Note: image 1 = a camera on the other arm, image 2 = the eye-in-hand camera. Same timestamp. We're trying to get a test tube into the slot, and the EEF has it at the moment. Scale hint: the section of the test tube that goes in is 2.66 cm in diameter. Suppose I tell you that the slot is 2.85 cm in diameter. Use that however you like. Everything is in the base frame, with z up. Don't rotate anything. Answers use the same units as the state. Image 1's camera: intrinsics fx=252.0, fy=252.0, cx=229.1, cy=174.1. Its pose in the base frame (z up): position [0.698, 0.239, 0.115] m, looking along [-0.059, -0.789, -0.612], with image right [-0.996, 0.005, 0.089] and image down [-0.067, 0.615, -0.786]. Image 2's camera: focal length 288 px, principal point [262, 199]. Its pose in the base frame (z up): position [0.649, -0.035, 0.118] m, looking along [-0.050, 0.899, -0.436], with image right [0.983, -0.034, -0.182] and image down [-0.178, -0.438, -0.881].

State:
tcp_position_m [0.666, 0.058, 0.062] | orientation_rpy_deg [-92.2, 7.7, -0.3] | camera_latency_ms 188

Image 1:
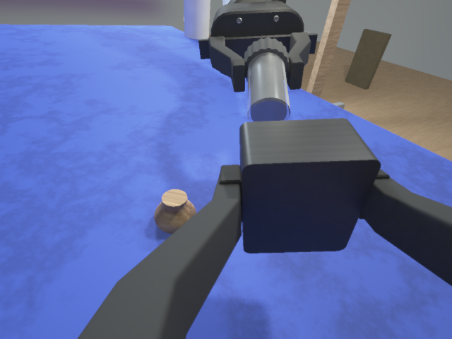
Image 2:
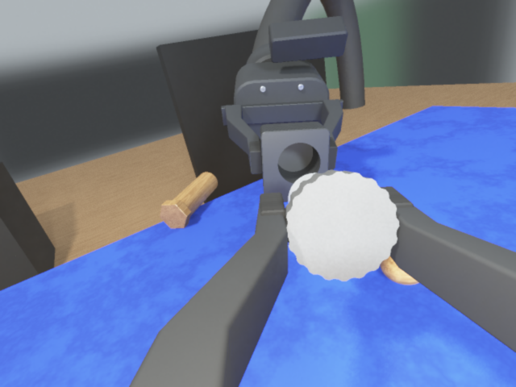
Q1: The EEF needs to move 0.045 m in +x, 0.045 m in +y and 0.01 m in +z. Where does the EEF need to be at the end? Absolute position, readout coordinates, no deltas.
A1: [0.711, 0.103, 0.072]
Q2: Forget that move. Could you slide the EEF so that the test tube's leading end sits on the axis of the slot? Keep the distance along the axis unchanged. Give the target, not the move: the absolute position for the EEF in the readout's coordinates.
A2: [0.666, 0.058, 0.065]
